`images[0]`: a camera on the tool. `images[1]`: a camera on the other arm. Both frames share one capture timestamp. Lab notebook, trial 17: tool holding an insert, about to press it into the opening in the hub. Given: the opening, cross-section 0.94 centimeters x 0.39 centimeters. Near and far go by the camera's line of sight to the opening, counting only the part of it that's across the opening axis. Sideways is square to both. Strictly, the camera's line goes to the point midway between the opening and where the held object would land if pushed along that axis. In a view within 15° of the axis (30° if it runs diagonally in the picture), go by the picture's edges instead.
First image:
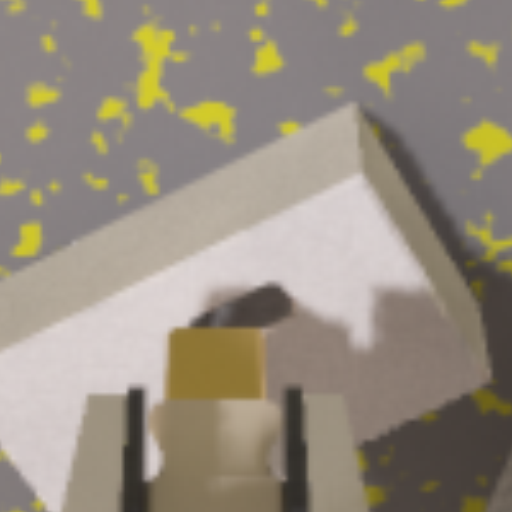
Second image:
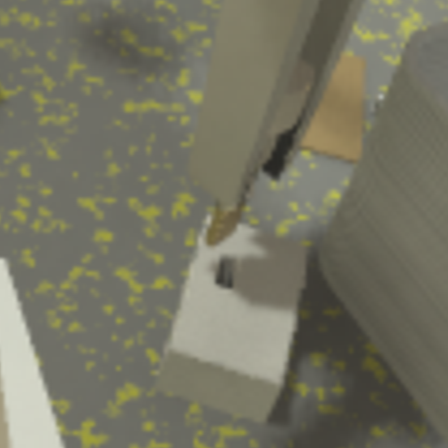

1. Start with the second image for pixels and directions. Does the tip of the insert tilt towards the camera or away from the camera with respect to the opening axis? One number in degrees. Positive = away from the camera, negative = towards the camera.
0
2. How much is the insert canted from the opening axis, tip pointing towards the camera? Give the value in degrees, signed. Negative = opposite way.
0
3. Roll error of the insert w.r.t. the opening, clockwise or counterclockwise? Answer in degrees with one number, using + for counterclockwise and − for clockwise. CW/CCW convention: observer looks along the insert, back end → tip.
-30
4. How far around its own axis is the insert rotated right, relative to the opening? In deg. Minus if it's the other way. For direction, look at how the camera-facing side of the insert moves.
-30
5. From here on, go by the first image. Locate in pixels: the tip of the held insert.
(215, 341)
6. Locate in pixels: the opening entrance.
(241, 319)
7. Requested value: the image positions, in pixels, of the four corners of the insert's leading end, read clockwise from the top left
(168, 328), (262, 328), (262, 355), (168, 355)
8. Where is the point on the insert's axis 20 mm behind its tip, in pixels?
(215, 479)
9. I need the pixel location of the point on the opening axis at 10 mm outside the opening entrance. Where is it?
(243, 380)
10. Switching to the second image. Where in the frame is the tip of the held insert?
(219, 236)
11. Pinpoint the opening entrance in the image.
(227, 271)
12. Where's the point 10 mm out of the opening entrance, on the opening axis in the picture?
(239, 240)
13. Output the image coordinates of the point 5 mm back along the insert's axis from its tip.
(225, 220)
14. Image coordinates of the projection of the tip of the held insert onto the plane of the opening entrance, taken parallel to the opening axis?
(208, 266)
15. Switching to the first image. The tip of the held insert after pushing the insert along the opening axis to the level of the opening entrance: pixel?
(215, 284)
